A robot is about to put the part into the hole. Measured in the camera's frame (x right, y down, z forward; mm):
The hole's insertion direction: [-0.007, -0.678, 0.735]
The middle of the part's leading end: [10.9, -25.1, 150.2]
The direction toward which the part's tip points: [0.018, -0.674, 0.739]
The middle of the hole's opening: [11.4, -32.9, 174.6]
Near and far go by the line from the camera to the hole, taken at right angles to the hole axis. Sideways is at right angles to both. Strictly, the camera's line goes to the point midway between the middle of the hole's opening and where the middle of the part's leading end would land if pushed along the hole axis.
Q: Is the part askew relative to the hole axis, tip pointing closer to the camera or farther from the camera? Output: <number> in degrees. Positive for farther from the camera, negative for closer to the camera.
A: 0.5
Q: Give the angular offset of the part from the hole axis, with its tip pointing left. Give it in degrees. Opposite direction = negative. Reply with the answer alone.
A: -1.3
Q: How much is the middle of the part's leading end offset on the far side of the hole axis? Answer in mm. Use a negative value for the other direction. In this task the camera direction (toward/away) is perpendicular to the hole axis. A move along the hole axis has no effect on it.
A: -10.7
